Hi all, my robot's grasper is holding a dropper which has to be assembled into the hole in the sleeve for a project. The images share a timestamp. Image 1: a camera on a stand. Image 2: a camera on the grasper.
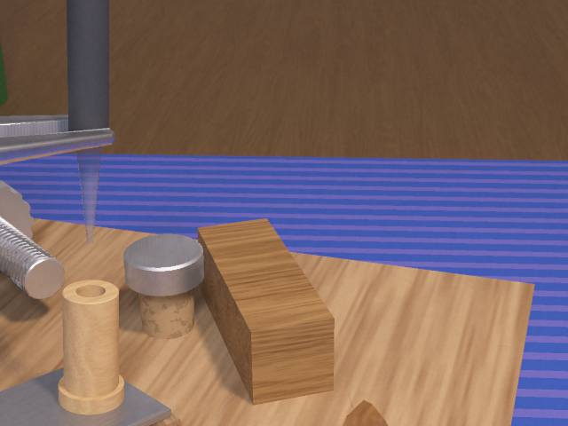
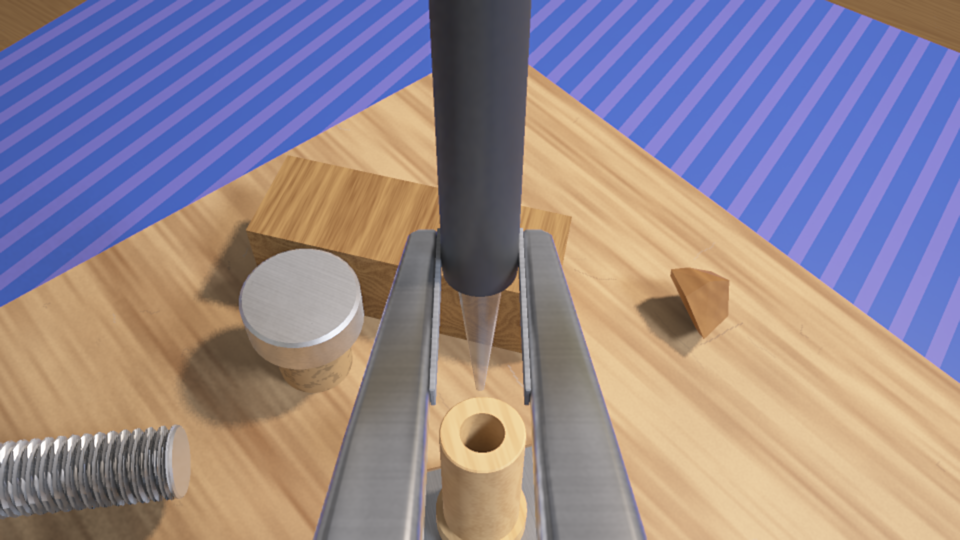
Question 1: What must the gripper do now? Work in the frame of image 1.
Shift the dropper 0.6 mm toward the camera. Then slide it straight in.
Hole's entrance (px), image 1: [90, 291]
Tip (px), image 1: [89, 243]
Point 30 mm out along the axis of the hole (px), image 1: [90, 212]
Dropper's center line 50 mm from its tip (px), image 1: [88, 105]
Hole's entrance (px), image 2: [482, 432]
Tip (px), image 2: [479, 387]
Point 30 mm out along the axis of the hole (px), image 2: [483, 355]
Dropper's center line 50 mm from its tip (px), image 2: [479, 219]
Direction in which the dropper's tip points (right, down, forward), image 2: [0.00, 0.67, 0.74]
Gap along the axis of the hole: 18.2 mm
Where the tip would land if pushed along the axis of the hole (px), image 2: [479, 432]
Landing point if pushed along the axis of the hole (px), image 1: [90, 290]
